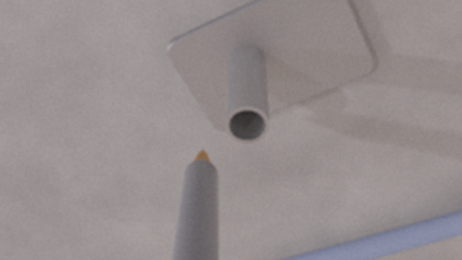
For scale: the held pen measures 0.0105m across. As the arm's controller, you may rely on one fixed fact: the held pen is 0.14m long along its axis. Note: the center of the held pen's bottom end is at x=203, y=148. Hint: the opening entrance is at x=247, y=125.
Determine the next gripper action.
Swing the held pen's tail end 17° away from the camera, pivoting on its leading end. Shift the held pen 14.2 mm right and 5.0 mm toward the camera. Then guide it straight in.
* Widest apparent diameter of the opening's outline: 37 px
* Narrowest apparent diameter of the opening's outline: 30 px
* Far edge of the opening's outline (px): x=246, y=140
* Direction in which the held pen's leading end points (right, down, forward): [0.00, -0.42, 0.91]
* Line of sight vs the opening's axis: 34°
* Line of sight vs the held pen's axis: 19°
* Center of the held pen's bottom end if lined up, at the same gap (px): x=247, y=138
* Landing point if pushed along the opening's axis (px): x=204, y=135
